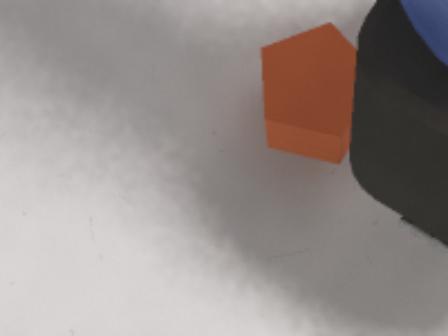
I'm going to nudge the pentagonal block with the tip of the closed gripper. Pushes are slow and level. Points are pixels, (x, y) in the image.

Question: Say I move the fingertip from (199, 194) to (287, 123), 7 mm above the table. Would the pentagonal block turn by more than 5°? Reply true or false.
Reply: false
